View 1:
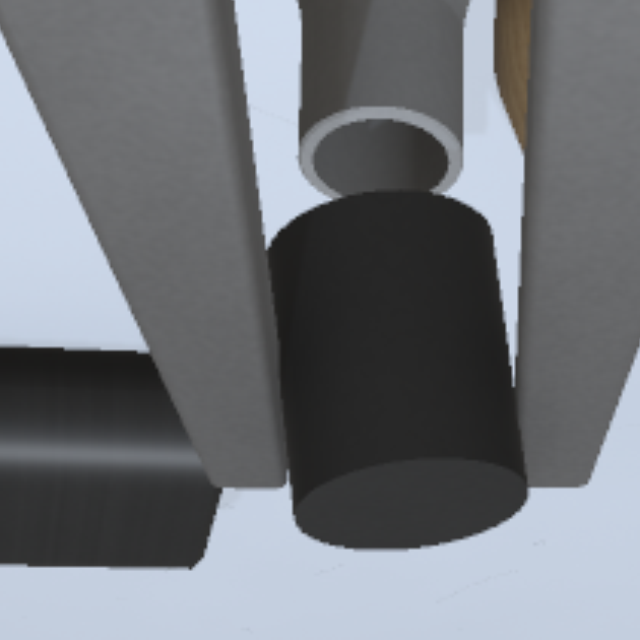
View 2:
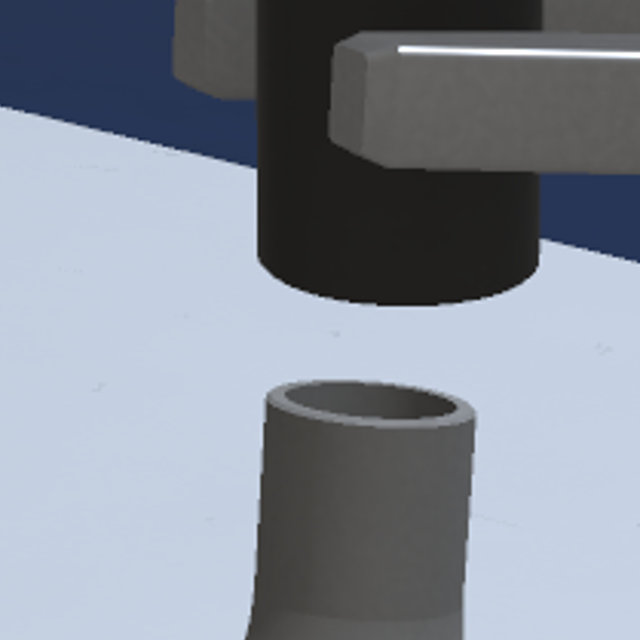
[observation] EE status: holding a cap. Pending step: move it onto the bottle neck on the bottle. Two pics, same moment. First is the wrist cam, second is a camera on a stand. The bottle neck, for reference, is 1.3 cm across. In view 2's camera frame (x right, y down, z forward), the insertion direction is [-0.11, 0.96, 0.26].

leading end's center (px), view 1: (379, 246)
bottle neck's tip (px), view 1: (380, 162)
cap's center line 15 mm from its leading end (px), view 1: (402, 426)
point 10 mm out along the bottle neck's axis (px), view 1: (379, 268)
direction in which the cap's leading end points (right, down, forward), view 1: [-0.12, -0.94, 0.31]
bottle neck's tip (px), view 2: (371, 400)
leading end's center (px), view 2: (398, 261)
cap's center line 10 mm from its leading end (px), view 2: (399, 105)
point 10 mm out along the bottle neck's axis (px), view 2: (382, 241)
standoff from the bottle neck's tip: 9 mm
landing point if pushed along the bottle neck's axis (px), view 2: (389, 400)
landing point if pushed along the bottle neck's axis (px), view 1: (381, 152)

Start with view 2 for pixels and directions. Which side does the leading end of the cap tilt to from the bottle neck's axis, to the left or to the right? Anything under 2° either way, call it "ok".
right

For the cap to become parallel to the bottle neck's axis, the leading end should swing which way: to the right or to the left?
left

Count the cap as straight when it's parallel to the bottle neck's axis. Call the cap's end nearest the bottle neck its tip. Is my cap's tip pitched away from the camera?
Yes.

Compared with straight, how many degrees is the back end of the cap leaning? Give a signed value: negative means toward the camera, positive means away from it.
-9°

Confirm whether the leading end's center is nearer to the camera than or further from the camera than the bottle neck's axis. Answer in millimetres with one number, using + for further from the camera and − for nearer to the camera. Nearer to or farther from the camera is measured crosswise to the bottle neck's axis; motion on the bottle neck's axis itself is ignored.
+1

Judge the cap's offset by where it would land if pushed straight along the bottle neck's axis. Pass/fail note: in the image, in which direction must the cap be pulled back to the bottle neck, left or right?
Left

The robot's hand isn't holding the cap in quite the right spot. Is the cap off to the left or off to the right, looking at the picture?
It's off to the right.

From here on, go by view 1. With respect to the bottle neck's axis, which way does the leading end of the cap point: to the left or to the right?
left

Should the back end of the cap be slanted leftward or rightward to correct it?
It should be slanted leftward.
